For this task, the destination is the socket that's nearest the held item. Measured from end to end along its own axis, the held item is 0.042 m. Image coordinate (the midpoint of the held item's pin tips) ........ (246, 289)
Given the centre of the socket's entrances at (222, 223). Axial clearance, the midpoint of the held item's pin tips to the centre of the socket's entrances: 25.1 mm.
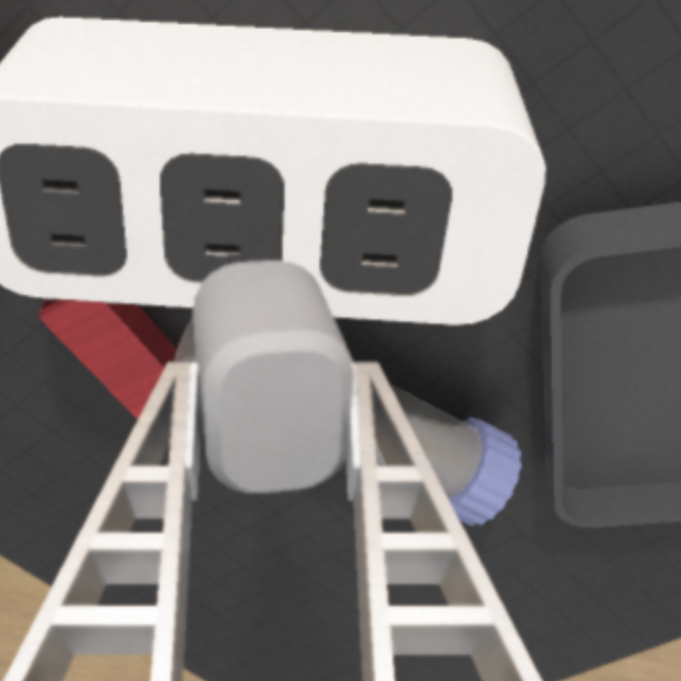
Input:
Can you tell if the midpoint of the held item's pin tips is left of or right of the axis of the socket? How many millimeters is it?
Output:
right, 6.8 mm
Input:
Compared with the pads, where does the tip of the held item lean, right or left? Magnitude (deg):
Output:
left, 8°
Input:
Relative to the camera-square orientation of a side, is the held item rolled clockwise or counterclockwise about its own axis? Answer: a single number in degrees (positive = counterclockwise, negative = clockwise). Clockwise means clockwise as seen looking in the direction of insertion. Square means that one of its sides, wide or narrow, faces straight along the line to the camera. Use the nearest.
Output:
-12
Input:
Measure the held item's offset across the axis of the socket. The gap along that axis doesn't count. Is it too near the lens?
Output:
Yes
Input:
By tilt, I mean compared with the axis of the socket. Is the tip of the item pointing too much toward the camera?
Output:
No
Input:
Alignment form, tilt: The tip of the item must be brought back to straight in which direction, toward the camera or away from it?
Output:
The tip must be brought back 12° toward the camera.
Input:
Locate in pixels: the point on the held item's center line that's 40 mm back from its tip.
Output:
(279, 416)
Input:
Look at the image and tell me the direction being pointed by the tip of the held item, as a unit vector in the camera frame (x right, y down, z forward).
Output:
[-0.14, -0.47, 0.87]
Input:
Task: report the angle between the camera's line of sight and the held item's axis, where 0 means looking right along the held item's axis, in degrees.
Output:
27°
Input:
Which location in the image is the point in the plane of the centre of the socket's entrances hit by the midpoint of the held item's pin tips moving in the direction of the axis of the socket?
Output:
(258, 216)
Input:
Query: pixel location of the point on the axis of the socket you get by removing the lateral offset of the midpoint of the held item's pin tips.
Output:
(206, 297)
